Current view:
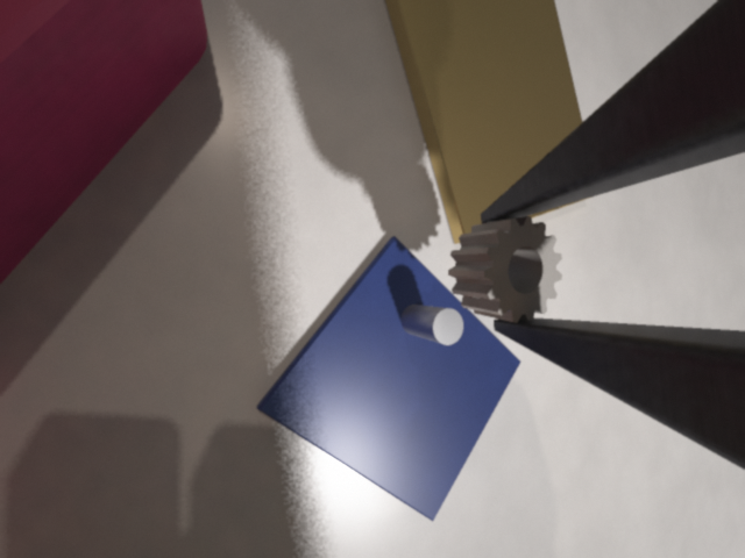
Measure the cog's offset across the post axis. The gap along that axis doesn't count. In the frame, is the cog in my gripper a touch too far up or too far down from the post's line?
up
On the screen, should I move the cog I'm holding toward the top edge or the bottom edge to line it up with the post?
bottom
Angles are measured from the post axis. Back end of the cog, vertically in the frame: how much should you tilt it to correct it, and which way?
4.0°, up
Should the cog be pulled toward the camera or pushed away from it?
pulled
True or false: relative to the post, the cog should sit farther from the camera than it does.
False
